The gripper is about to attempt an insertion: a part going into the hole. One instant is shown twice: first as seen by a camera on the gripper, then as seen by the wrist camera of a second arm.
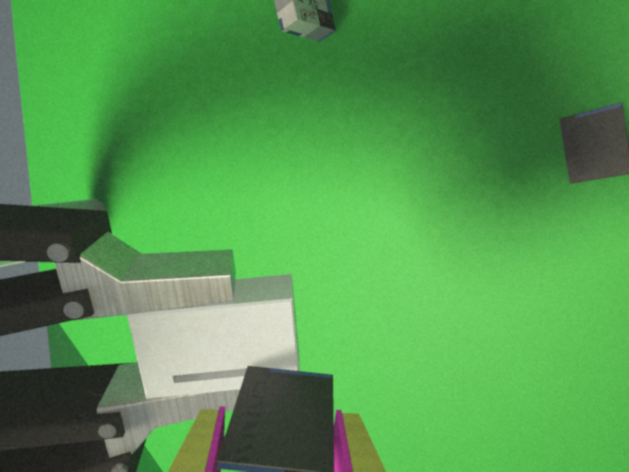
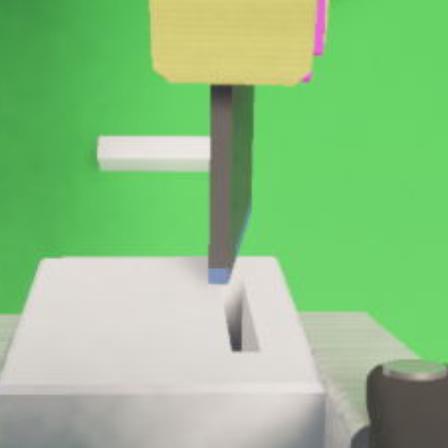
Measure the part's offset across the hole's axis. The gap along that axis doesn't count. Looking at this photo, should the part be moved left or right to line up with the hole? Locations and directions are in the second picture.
It should be moved right.

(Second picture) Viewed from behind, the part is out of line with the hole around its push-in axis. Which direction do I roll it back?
Counterclockwise

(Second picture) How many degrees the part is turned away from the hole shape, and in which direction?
9.4° clockwise

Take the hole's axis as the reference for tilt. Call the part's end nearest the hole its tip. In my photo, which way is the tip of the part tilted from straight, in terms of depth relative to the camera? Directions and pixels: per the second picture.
Away from the camera

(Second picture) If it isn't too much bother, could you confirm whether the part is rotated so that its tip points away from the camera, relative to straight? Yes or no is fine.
Yes

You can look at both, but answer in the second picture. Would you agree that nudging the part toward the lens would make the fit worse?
No

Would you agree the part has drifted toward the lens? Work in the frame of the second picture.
No

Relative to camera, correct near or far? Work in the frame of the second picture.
Near
